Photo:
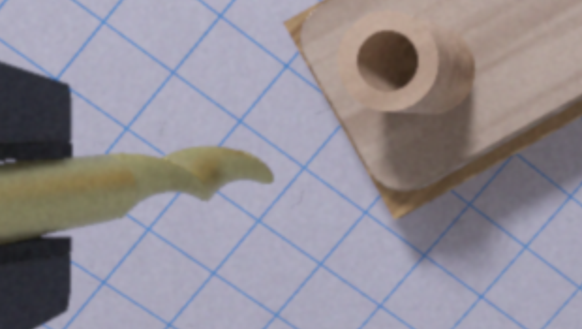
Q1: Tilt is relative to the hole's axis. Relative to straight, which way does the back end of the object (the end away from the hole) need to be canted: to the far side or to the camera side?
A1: Far side
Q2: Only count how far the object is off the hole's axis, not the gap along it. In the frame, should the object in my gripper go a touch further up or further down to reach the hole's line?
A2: up
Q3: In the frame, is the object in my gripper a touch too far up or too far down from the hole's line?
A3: down
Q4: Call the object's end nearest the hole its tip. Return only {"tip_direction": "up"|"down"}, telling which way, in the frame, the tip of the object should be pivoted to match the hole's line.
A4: {"tip_direction": "down"}
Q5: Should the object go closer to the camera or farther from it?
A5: Closer
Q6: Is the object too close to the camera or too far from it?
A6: Too far
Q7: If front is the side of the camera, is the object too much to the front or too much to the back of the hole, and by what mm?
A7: Too much to the back, 16.6 mm.
